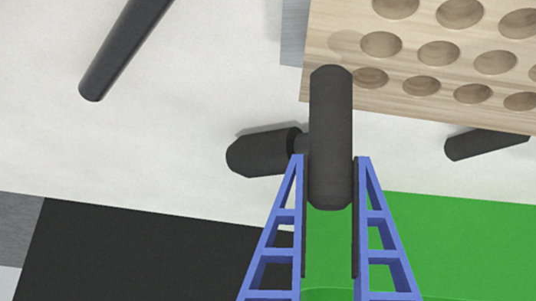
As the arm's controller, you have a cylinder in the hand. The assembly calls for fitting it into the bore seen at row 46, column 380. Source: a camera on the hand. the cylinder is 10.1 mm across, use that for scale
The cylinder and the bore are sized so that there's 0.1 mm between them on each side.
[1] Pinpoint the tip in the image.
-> (331,70)
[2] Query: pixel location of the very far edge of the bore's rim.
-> (378,59)
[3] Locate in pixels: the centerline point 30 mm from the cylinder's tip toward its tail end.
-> (329,194)
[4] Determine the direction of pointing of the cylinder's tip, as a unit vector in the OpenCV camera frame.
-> [0.01, -0.97, 0.23]
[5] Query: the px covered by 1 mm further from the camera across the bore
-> 2.6
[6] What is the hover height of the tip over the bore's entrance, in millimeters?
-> 9.3 mm
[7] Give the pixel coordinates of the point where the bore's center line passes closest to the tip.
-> (378,78)
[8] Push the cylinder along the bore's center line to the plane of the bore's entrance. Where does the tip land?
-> (334,38)
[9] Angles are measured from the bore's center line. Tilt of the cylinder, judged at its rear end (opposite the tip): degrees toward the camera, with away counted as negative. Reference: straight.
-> -8°
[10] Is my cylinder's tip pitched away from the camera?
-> No.
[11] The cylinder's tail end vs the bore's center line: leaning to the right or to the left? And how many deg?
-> Right, 5°
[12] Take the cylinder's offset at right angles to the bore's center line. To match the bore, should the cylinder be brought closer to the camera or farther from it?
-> Farther
